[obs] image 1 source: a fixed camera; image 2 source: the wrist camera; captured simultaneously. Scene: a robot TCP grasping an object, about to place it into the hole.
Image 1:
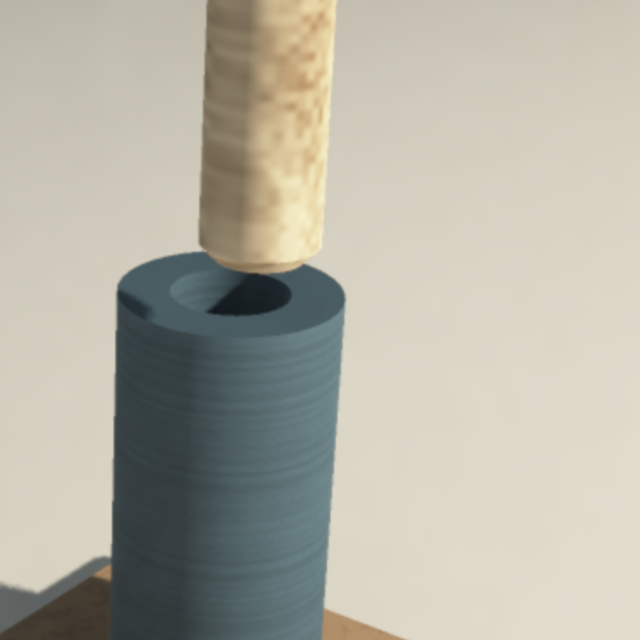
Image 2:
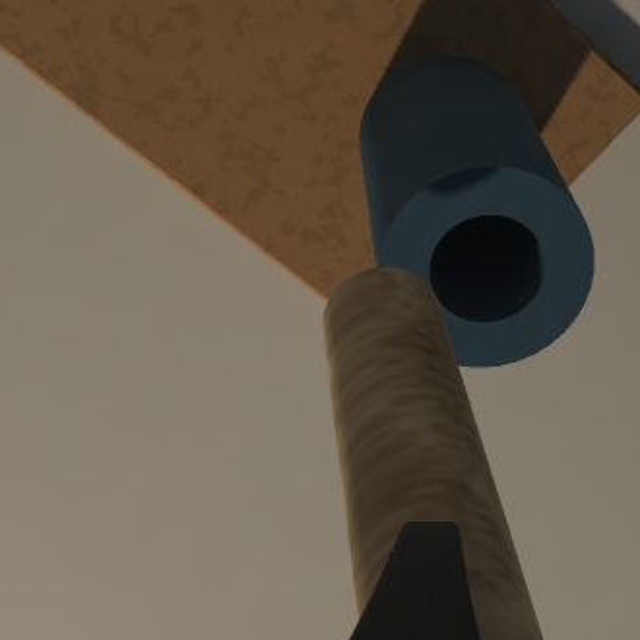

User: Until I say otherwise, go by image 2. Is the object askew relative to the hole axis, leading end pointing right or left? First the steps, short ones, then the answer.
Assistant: Leading end at (380, 314)
30 mm back along its center line: (410, 452)
If it were straight, that would be at (399, 452)
The difference has a component of 10.7 px right
At about 10.52 px/mm, that's 10.7 / 10.52 = 1.0 mm
Its tail end leans asin(1.0 / 30) = 2° that way, so its leading end points left
Answer: Left
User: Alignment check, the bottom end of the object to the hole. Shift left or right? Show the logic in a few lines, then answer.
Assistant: Leading end at (380, 314), hole at (487, 269)
Gap along the axis ≈ 9.8 mm
Pushed straight in, it lands at (376, 279)
Its miss has a component of 110.8 px left
Scale that way ≈ 8.12 px/mm
Offset = 110.8 / 8.12 = 13.6 mm
Answer: Right
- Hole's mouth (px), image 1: (230, 292)
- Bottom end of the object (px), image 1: (258, 258)
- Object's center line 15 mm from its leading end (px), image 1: (265, 127)
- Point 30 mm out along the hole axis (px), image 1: (242, 46)
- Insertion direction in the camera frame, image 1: [-0.01, 0.90, 0.43]
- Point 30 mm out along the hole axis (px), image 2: (525, 387)
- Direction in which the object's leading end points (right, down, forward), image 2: [-0.18, -0.31, 0.94]
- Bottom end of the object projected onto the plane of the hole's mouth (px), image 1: (254, 338)
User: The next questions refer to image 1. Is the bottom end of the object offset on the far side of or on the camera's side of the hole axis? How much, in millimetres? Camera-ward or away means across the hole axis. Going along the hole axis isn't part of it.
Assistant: 13.5 mm to the camera's side
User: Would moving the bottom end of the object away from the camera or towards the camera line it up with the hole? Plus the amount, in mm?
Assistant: 13.5 mm away
